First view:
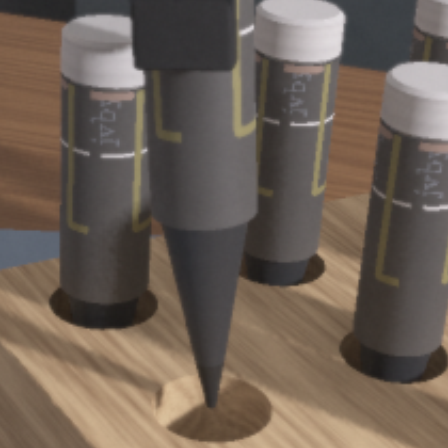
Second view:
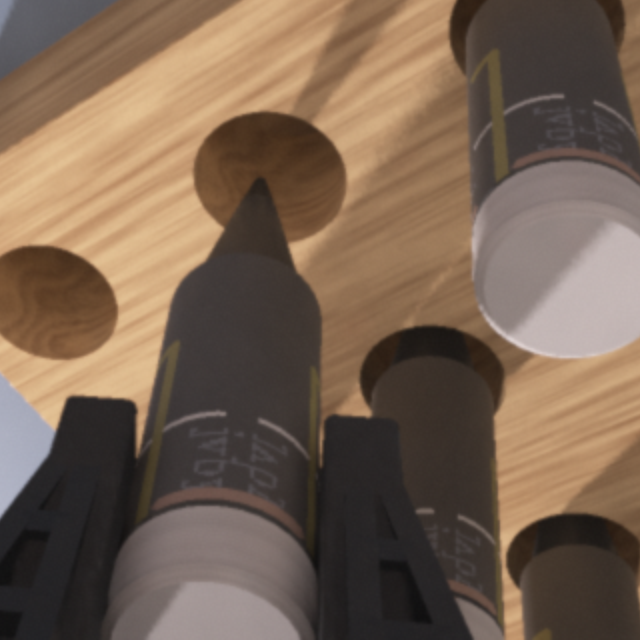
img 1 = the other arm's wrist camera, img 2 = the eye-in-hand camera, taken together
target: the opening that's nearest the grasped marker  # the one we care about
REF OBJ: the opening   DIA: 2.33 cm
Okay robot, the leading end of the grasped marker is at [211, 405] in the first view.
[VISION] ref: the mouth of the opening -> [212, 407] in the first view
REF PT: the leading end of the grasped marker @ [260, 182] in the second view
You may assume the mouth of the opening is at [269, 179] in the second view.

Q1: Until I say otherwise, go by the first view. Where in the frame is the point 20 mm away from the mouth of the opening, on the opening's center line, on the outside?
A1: [218, 317]
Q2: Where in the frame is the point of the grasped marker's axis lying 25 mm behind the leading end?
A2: [207, 286]
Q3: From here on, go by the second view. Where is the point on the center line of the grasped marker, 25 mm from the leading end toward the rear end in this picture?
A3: [251, 262]
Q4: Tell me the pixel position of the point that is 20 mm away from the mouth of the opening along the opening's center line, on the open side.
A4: [253, 253]
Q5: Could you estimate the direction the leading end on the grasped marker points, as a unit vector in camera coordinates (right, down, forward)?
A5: [0.11, -0.41, 0.90]
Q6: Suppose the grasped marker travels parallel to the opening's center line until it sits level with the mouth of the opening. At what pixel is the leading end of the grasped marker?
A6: [261, 178]
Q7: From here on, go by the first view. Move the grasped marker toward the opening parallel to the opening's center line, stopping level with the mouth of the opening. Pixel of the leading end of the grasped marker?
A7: [211, 410]
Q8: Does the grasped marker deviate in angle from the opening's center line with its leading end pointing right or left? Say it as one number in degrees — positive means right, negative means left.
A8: 6
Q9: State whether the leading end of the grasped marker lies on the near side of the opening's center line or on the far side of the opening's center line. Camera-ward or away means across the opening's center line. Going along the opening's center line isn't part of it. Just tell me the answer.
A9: near side
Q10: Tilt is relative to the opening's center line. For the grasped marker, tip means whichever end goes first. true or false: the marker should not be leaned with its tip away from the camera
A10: false
